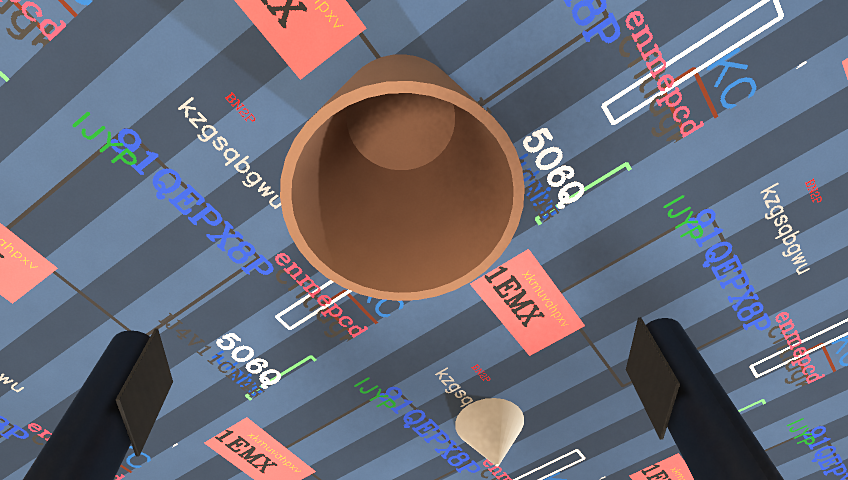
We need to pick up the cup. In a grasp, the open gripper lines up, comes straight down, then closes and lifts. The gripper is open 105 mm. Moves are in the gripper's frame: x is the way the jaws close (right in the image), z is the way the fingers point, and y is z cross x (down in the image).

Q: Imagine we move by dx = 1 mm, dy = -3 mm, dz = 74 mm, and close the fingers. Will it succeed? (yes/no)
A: yes
